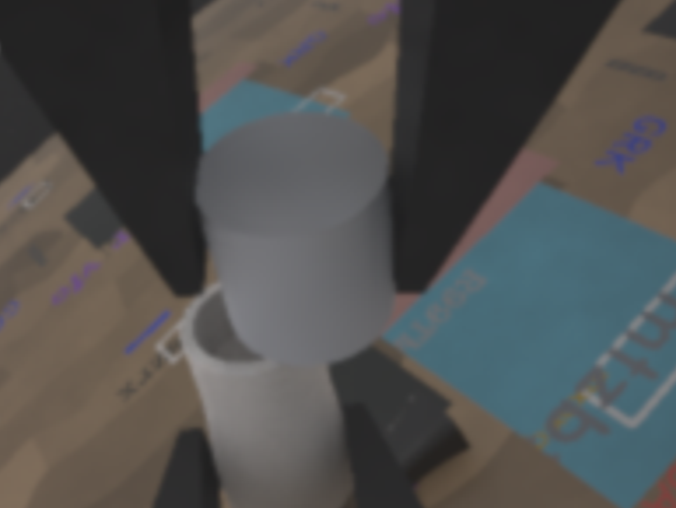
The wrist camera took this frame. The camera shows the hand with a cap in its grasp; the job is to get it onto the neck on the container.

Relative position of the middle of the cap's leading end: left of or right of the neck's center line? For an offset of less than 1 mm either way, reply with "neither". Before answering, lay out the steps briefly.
Leading end at (312, 299), neck at (247, 319)
Gap along the axis ≈ 2.7 mm
Pushed straight on, it lands at (314, 312)
Its miss has a component of 66.2 px right
Scale that way ≈ 6.48 px/mm
Offset = 66.2 / 6.48 = 10.2 mm
Answer: Right

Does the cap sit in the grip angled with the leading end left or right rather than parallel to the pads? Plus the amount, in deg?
7° right
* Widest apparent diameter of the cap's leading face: 166 px
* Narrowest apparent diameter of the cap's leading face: 124 px
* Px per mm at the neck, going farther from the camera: 4.6
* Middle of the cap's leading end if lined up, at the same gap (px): (244, 307)
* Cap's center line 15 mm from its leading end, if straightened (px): (299, 225)
